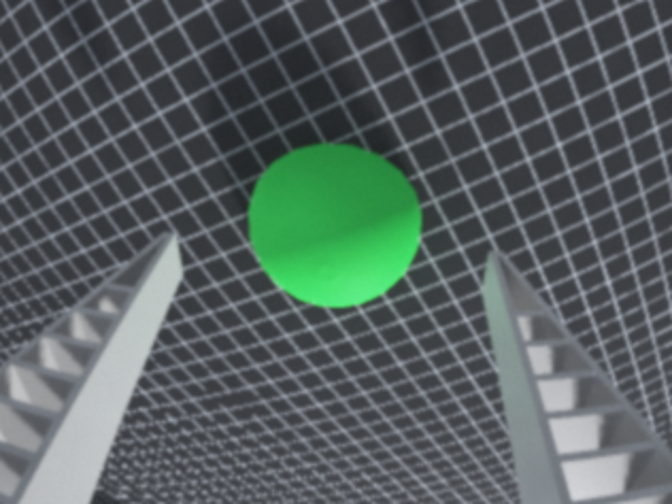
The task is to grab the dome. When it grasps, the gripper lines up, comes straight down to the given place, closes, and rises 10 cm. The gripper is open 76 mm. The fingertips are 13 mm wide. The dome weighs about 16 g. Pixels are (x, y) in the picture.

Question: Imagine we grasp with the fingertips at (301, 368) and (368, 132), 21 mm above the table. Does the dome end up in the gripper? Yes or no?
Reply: No
